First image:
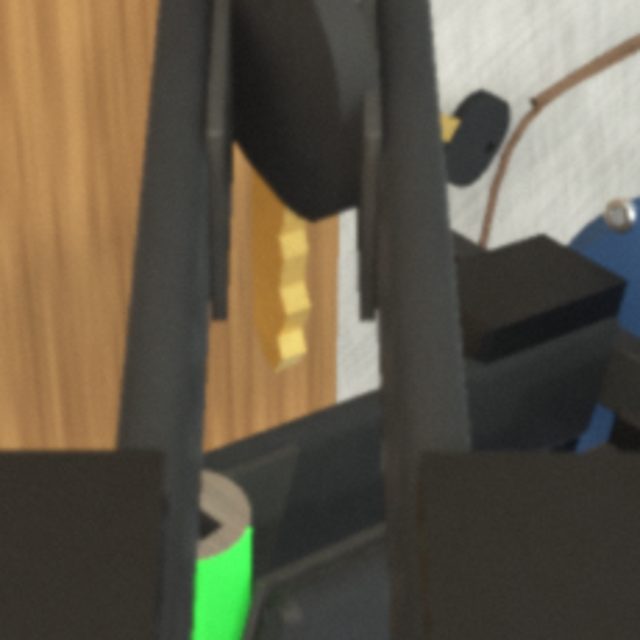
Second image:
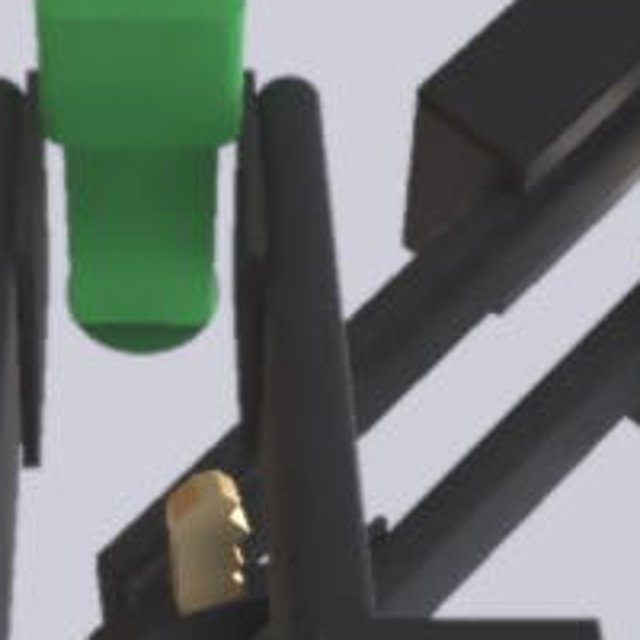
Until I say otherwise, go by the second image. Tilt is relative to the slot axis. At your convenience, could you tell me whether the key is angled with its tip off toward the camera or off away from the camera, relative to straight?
Toward
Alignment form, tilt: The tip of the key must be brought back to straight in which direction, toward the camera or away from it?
The tip must be brought back 3° away from the camera.
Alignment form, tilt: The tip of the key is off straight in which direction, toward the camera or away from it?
The tip is off straight by 3° toward the camera.
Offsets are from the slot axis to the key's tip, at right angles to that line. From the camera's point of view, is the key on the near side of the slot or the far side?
The near side.
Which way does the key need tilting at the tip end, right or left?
Right
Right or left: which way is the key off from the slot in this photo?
It's off to the right.
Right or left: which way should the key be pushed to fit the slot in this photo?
It should be pushed to the left.
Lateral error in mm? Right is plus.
5.8 mm
